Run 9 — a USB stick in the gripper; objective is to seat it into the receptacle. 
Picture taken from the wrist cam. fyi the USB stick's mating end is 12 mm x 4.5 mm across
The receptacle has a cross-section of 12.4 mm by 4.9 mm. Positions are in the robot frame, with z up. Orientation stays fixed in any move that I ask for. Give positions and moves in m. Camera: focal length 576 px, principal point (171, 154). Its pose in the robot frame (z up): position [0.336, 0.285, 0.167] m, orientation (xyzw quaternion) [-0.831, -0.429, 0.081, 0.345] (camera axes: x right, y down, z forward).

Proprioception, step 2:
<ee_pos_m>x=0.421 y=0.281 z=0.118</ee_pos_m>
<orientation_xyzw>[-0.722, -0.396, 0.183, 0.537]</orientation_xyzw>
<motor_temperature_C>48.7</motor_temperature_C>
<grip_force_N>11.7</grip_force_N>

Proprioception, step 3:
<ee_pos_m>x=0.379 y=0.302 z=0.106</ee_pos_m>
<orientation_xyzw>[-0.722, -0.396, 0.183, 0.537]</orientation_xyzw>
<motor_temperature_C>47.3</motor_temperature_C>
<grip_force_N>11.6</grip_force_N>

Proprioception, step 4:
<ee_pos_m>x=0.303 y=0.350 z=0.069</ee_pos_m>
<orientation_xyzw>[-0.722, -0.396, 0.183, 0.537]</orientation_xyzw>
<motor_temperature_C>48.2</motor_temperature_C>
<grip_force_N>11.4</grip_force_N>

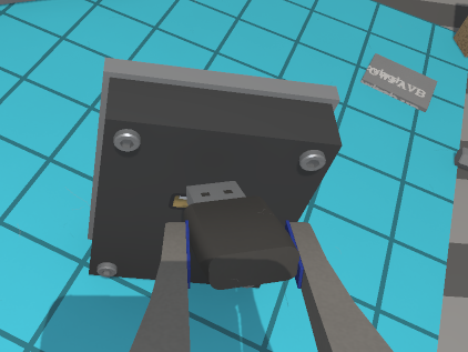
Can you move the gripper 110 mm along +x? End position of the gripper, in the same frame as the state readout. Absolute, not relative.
x=0.413 y=0.350 z=0.069
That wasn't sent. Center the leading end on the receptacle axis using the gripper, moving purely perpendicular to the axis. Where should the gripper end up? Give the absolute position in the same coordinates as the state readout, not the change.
x=0.303 y=0.350 z=0.054
